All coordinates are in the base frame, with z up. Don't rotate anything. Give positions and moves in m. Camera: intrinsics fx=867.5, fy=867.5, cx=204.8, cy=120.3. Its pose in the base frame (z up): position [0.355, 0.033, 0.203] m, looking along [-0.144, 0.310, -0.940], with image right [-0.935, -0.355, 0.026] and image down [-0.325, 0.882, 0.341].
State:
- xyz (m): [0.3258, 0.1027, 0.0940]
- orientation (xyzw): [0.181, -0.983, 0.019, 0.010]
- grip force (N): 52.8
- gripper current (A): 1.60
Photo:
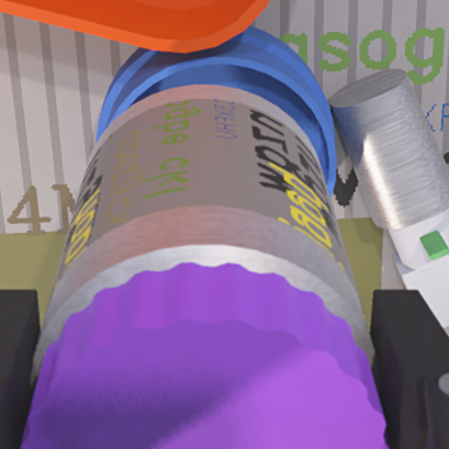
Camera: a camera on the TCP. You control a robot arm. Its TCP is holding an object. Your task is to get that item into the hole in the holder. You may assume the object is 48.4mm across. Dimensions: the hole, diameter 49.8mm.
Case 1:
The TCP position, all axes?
[0.3258, 0.1027, 0.0940]

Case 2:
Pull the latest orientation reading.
[0.181, -0.983, 0.019, 0.010]

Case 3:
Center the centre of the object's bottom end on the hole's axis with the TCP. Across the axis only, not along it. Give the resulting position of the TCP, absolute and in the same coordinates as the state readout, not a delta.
[0.3213, 0.1042, 0.0940]
